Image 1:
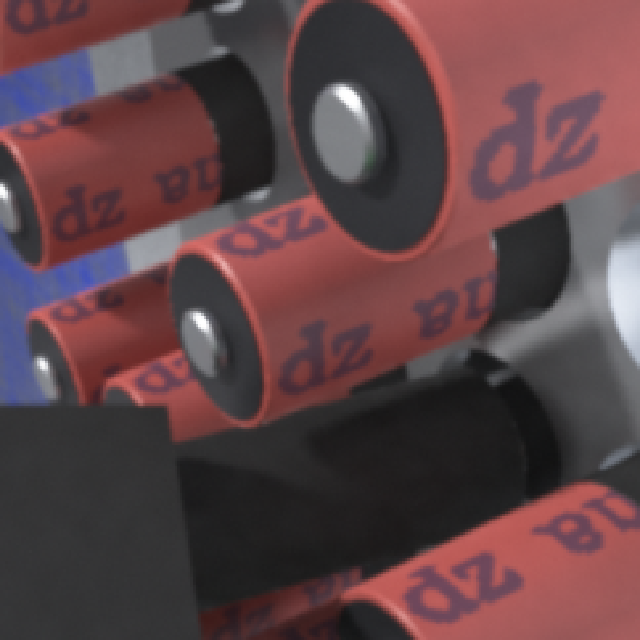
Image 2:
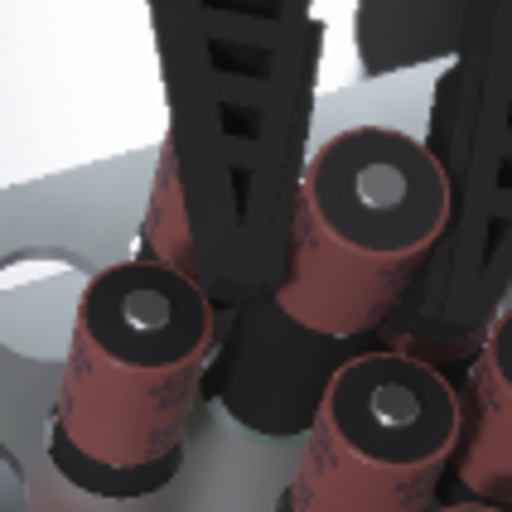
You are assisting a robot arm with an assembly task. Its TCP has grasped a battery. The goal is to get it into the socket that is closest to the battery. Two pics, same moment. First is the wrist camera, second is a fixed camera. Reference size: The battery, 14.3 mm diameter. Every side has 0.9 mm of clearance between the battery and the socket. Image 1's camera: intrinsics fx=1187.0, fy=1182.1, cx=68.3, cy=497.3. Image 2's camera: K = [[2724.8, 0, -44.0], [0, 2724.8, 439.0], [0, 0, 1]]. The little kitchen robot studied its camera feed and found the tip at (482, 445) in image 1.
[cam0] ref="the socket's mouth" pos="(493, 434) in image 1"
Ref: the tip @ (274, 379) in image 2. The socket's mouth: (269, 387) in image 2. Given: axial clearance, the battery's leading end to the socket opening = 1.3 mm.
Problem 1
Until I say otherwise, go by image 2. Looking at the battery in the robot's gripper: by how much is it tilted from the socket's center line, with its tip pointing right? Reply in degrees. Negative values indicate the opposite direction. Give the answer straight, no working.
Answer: -4
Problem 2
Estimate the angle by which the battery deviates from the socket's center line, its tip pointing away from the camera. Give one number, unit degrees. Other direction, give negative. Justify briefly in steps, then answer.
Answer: Tip at (274, 379)
50 mm back along its center line: (379, 190)
If it were straight, that would be at (363, 111)
The difference has a component of 65.0 px towards the camera
At about 8.0 px/mm, that's 65.0 / 8.0 = 8.1 mm
Its rear end leans asin(8.1 / 50) = 9° that way, so its tip points away from the camera
Answer: 9
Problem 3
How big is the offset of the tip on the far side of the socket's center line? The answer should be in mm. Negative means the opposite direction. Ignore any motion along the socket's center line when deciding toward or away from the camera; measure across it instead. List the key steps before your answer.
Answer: Image 2: tip at (274, 379), socket at (269, 387)
Image 1: tip at (482, 445), socket at (493, 434)
Let g be the gap along the axis, d the offset away from image 2's camera, and s the offset to the right in image 2
s ≈ 0.3 mm
In image 2 it looks 1.1 mm out along the axis: 0.55 g + 0.83 d = 1.1
In image 1 it looks 1.2 mm out along the axis: 0.84 g - 0.08 d + 0.54 s = 1.2
Solving: g = 1.3 mm, d = 0.5 mm
Answer: 0.5
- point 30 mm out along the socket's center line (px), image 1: (194, 571)
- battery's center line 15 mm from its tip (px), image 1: (321, 490)
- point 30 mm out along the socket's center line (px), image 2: (318, 237)
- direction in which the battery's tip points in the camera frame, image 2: [-0.10, 0.35, 0.93]
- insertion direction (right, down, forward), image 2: [-0.08, 0.51, 0.86]
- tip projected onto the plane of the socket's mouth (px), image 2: (272, 385)
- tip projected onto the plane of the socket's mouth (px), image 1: (494, 440)
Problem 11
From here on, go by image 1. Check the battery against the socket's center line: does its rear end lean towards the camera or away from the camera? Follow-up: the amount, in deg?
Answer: 6° away
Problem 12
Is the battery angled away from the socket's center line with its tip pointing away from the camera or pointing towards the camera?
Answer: towards
